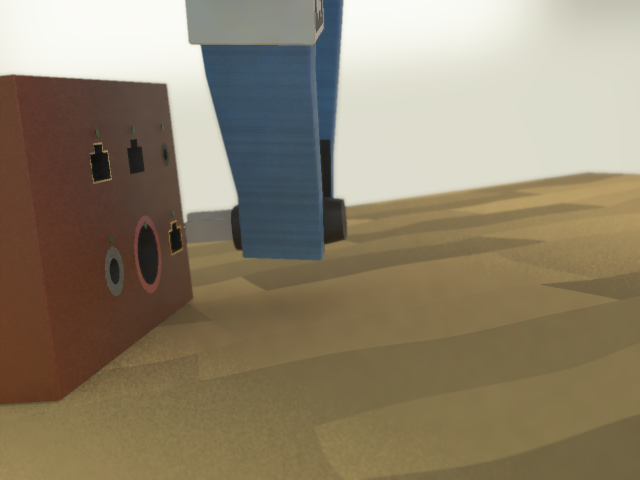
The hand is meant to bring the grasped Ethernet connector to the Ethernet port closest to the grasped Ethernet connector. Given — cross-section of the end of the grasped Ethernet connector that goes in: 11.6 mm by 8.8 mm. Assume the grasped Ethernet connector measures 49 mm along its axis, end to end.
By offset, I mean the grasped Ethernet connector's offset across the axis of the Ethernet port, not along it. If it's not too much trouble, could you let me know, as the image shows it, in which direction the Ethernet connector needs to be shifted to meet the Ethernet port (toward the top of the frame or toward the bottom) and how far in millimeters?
Toward the bottom of the frame, 2.7 mm
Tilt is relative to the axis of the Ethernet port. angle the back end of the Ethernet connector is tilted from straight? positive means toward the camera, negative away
-2°
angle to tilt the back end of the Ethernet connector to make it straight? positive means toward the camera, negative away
+2°
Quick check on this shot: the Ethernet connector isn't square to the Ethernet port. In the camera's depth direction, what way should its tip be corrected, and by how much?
Away from the camera, 2°
